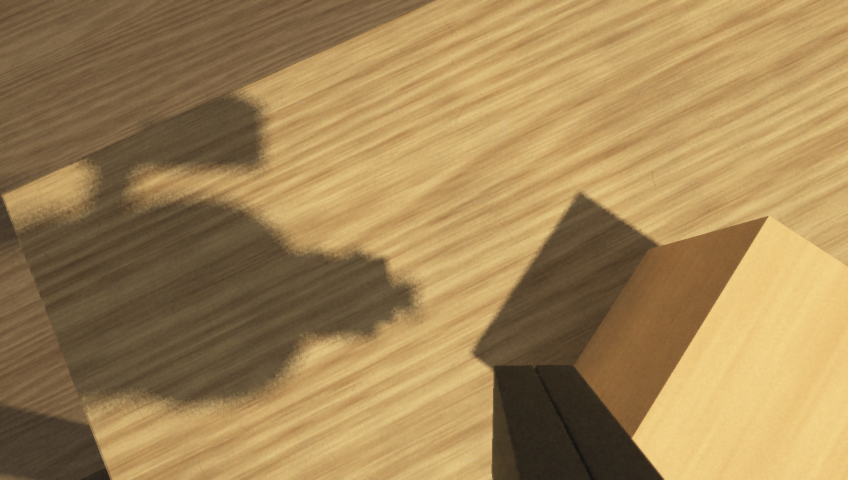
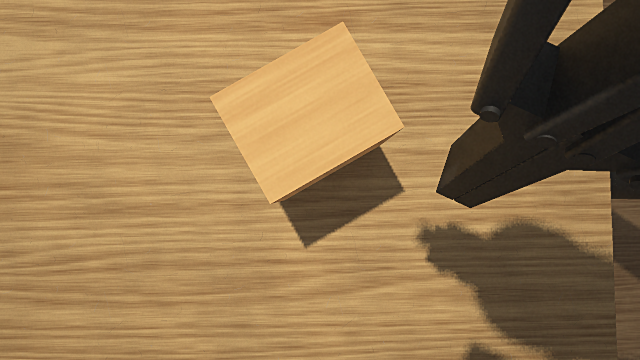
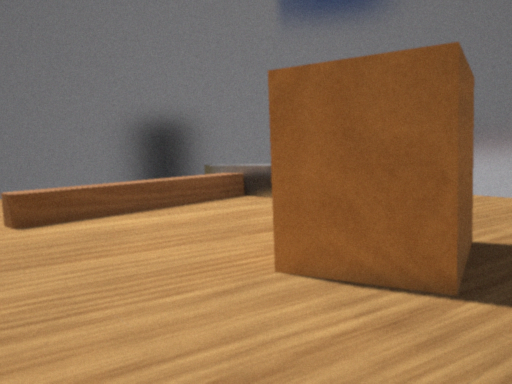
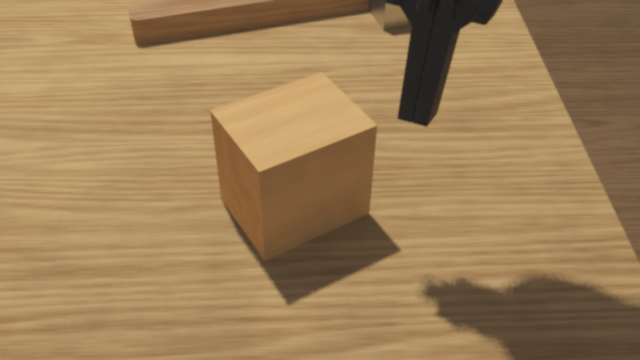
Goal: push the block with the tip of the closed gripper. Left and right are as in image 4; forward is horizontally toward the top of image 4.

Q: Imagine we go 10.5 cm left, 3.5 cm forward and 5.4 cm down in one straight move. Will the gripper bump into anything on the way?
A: Yes
